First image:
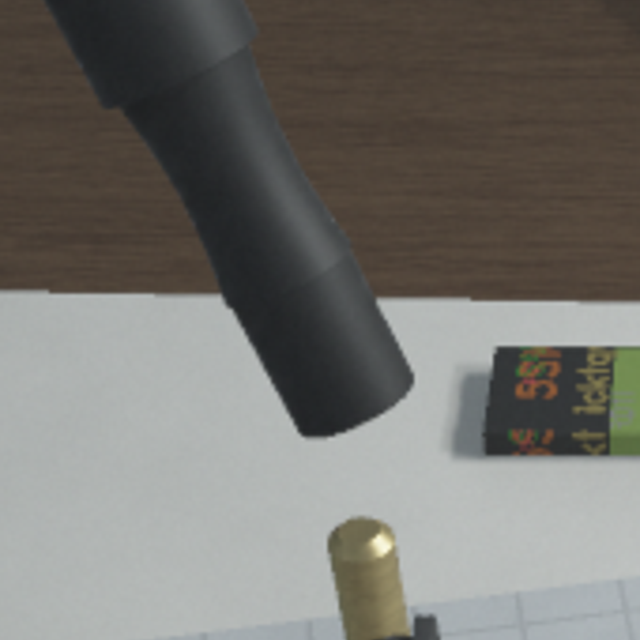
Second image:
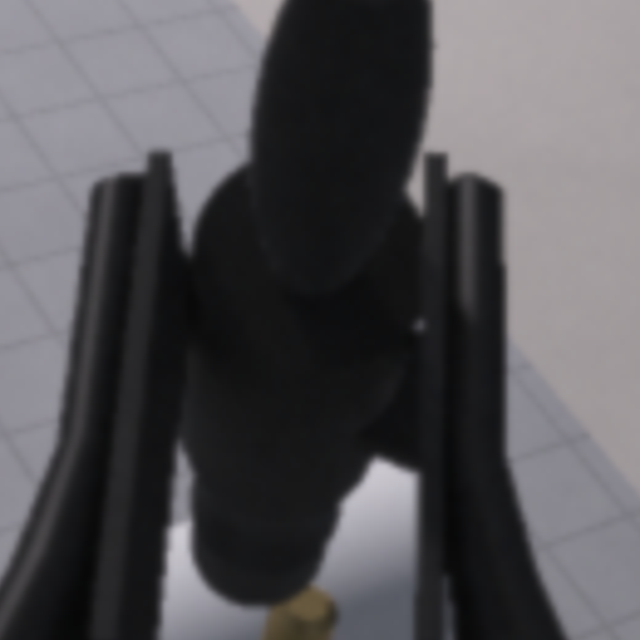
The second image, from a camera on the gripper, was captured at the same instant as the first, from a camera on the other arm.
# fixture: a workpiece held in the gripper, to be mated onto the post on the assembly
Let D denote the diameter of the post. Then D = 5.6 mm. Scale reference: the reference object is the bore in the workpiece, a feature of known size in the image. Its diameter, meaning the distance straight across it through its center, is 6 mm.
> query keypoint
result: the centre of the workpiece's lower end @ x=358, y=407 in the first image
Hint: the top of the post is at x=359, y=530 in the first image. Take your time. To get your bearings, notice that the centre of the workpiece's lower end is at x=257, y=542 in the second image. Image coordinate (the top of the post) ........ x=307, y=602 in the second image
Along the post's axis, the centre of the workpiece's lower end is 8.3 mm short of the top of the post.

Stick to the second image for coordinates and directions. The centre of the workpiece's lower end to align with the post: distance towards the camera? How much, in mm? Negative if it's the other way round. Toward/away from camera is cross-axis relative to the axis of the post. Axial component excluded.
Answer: -2.7
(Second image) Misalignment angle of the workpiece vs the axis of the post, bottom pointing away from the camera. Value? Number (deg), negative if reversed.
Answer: 26.1
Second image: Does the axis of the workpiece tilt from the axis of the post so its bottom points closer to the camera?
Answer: no
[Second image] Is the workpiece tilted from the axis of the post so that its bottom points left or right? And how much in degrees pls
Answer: right, 0.6°
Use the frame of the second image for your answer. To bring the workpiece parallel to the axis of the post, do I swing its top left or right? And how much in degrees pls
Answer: right, 0.6°
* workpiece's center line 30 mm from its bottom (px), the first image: x=175, y=59
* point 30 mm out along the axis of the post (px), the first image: x=302, y=214
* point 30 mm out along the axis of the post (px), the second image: x=386, y=339
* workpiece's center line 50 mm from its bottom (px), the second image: x=301, y=312
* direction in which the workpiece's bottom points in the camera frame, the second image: [-0.10, 0.36, 0.93]
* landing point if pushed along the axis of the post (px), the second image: x=239, y=610
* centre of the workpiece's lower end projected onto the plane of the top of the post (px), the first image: x=371, y=486
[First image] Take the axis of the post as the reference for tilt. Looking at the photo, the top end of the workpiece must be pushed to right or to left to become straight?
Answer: right
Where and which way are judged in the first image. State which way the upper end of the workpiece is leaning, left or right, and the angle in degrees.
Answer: Left, 17.5 degrees
